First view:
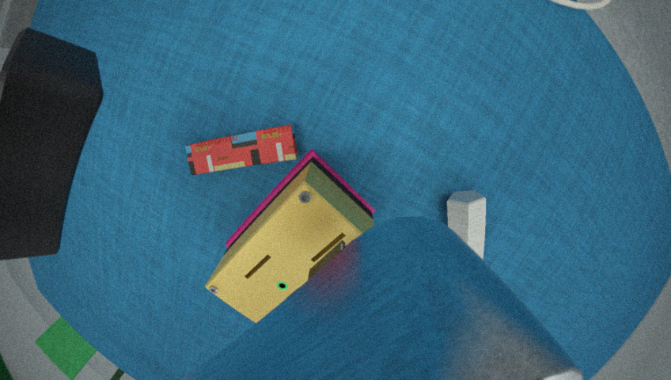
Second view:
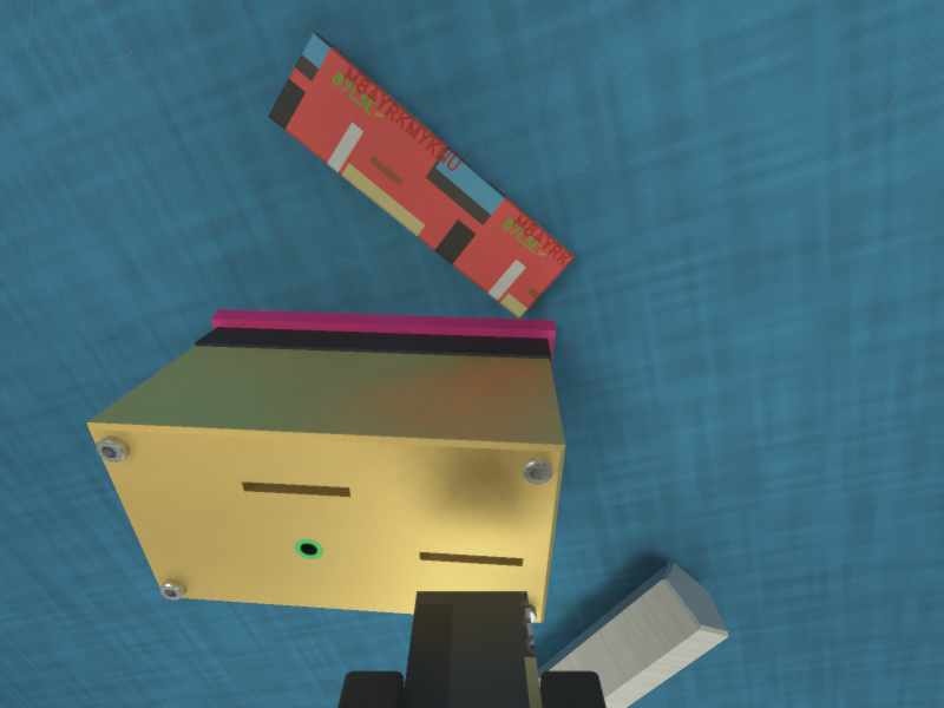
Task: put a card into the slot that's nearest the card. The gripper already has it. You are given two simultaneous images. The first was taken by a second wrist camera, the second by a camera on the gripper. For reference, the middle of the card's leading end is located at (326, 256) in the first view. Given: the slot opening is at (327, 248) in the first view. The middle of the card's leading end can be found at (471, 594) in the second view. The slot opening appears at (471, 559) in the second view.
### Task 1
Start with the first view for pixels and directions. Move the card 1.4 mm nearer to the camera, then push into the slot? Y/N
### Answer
No. That move goes the wrong way. Swing the card's back end 5° further from the camera, pivoting on its leading end. Shift the card 1.4 mm further from the camera. Then push it straight in.
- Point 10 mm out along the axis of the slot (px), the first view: (327, 258)
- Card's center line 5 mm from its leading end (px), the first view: (326, 261)
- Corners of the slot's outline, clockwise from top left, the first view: (310, 259), (342, 232), (345, 235), (314, 262)
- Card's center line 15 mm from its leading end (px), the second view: (471, 663)
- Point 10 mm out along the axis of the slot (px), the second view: (467, 597)
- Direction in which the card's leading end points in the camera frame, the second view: [0.00, -0.39, 0.92]
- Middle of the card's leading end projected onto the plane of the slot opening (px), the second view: (474, 556)
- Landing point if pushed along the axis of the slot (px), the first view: (327, 245)
